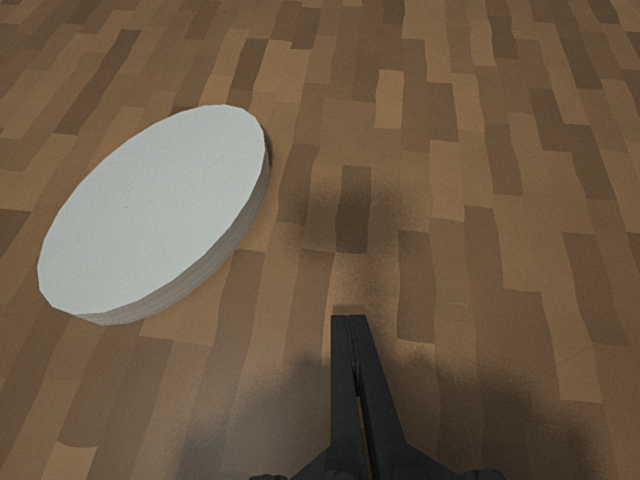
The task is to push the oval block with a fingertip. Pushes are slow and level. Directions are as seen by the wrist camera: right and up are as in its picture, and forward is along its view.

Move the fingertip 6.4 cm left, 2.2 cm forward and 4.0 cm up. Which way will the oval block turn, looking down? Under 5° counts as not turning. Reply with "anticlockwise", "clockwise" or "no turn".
no turn
